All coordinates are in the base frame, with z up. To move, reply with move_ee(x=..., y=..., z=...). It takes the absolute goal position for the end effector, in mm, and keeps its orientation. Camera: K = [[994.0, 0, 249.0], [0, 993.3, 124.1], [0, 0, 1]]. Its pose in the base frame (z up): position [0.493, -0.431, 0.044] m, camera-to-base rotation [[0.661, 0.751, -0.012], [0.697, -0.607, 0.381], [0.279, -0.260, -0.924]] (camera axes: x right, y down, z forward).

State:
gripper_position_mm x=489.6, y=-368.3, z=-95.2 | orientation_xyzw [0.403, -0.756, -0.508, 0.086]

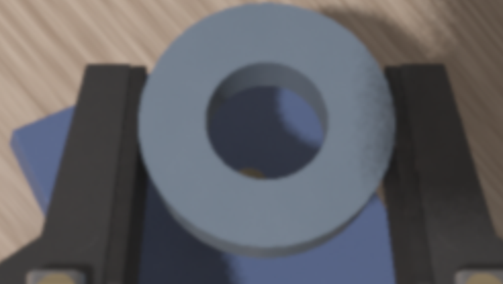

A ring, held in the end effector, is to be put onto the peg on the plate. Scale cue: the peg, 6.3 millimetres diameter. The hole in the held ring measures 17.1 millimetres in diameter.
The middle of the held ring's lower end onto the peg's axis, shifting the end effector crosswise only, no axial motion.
move_ee(x=493.7, y=-372.5, z=-95.2)
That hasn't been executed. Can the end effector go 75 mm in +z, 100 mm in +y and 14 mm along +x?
move_ee(x=503.6, y=-268.3, z=-20.2)
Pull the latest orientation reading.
[0.403, -0.756, -0.508, 0.086]
